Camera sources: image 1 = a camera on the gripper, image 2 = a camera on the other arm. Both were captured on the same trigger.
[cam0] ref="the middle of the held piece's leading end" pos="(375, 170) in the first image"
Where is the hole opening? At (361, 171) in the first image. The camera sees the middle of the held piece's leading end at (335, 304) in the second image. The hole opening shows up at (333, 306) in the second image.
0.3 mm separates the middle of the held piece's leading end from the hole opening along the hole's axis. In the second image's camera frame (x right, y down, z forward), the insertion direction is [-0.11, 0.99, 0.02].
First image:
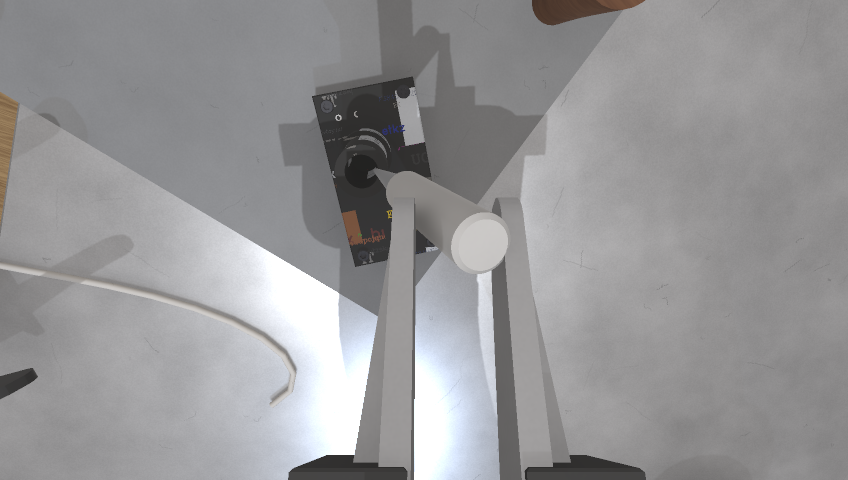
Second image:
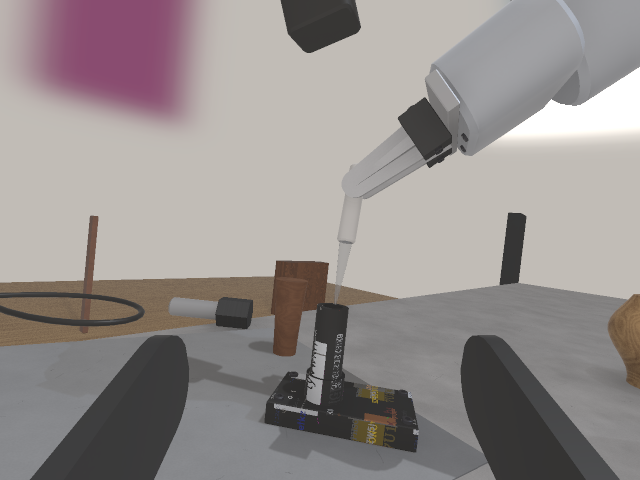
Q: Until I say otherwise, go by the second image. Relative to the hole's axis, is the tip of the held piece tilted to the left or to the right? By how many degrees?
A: 4 degrees left

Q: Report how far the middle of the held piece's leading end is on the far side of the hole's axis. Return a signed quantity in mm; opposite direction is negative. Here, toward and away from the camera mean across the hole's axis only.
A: 4.8

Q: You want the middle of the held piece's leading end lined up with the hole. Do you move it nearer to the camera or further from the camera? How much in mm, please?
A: 4.8 mm nearer

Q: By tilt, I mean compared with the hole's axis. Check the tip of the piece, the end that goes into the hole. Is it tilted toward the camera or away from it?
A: Toward the camera

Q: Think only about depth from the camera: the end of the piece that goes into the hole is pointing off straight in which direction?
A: Toward the camera
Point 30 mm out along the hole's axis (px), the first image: (357, 187)
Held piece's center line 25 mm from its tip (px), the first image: (393, 182)
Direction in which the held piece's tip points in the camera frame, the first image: [-0.31, -0.29, 0.90]
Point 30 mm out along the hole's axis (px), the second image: (338, 255)
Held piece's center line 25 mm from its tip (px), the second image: (342, 263)
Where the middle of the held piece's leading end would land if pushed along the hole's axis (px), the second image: (334, 304)
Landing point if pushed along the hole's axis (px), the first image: (375, 170)

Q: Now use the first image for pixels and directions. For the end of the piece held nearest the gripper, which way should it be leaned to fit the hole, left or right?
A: left
